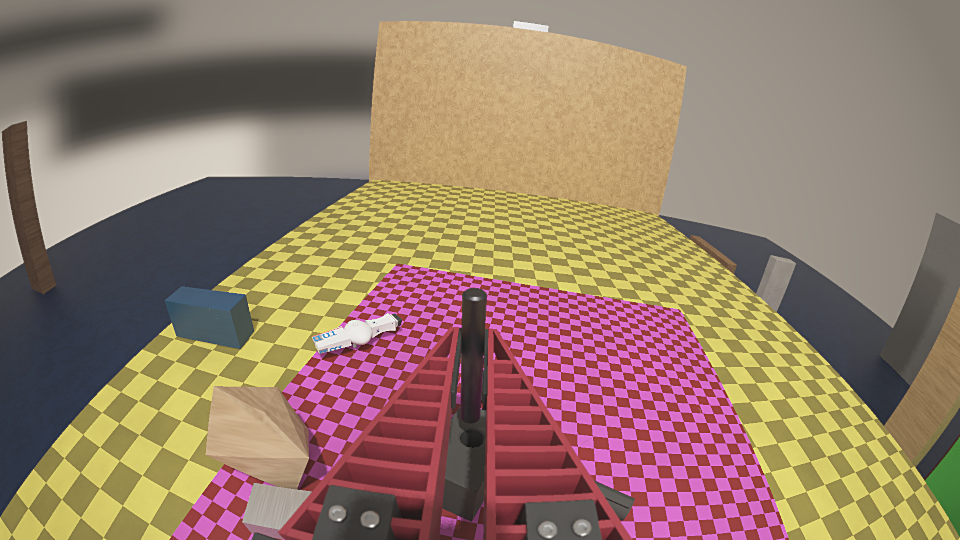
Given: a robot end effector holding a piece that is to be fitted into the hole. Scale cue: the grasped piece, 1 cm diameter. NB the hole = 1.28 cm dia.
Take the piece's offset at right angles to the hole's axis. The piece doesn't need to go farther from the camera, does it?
No, it doesn't.
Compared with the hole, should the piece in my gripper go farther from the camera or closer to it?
It should go closer to the camera.
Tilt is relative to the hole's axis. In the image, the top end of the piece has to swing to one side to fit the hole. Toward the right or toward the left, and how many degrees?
Toward the right, 3°
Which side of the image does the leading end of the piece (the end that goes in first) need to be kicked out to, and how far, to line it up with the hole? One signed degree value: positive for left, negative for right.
3°
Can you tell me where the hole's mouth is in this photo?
(472, 437)
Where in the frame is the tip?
(470, 417)
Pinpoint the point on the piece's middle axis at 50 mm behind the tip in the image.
(473, 338)
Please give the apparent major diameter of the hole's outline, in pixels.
24 px
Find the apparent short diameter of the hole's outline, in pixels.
18 px
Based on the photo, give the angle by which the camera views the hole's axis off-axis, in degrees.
39°
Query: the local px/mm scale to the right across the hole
1.9
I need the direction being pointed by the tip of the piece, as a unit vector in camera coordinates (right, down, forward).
[-0.05, 0.90, 0.43]
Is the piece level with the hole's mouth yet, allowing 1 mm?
No
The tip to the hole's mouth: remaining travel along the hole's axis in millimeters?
13.4 mm
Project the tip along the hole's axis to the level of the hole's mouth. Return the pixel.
(468, 433)
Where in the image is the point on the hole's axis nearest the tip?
(474, 421)
